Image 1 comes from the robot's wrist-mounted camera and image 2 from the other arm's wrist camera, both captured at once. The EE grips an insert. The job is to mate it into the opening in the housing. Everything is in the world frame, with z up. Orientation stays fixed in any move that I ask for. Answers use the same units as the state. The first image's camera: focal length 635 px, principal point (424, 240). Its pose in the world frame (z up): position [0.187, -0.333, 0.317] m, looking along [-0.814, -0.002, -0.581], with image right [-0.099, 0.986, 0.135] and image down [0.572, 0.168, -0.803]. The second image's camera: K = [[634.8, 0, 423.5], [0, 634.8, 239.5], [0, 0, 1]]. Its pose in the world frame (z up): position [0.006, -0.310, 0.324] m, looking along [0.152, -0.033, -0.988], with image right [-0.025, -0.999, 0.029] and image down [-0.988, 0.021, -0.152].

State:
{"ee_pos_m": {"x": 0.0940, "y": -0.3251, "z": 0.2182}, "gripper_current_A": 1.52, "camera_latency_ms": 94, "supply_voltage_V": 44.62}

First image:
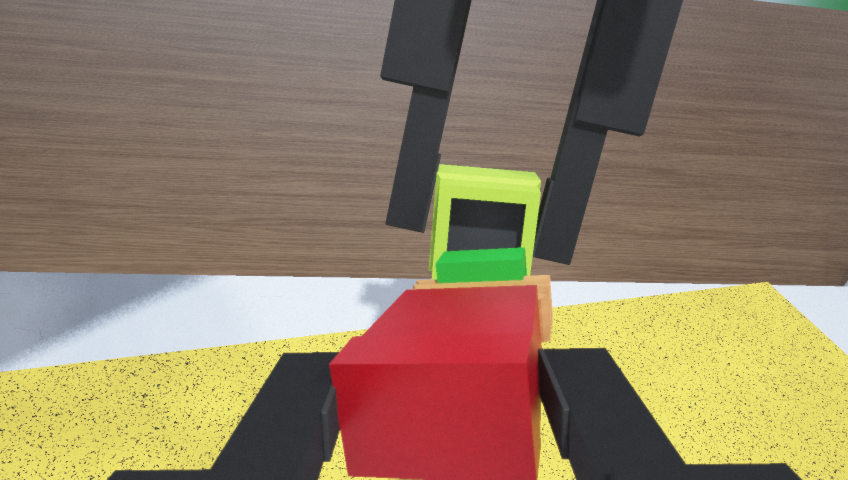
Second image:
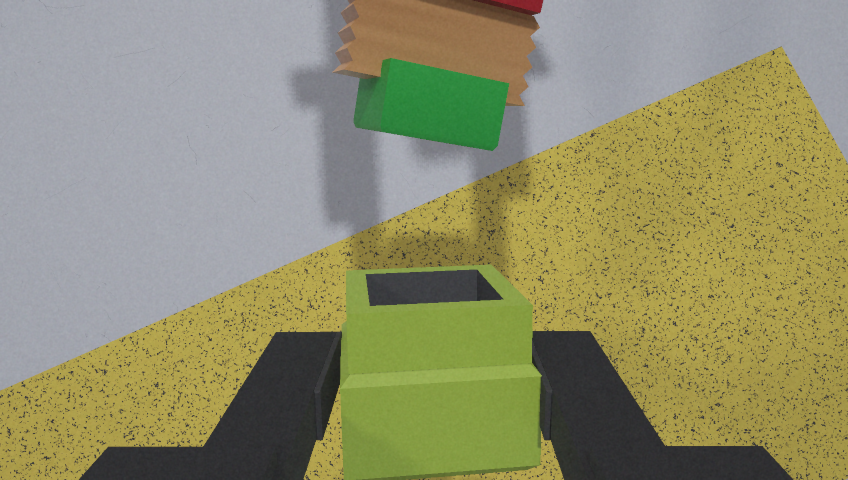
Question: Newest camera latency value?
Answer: 94 ms
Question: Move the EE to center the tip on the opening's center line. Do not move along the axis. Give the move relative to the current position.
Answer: {"x": -0.0022, "y": -0.0010, "z": 0.0064}
